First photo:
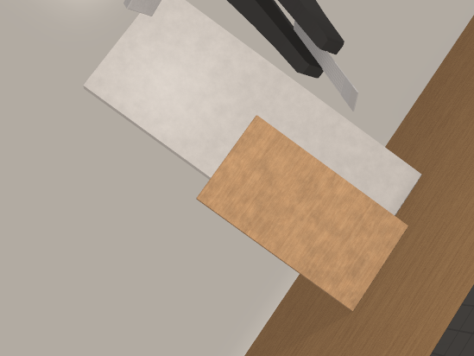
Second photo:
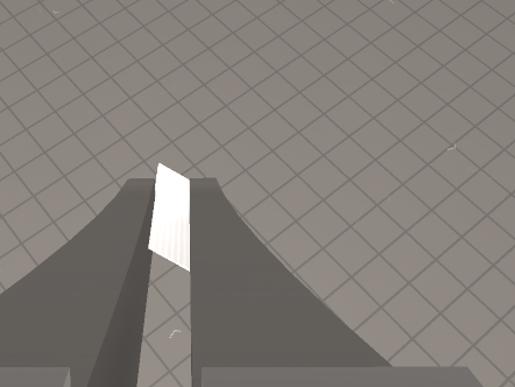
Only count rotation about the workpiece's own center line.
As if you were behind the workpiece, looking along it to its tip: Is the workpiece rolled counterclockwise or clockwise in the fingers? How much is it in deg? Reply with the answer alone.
Clockwise, 31°
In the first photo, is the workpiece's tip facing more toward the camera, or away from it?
Toward
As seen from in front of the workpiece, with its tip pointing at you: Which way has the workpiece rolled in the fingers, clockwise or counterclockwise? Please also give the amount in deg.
Counterclockwise, 31°
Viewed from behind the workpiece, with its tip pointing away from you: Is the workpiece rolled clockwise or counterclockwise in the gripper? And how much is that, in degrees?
Clockwise, 31°
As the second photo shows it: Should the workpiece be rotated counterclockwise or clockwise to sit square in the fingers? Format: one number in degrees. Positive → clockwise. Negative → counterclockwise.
-31
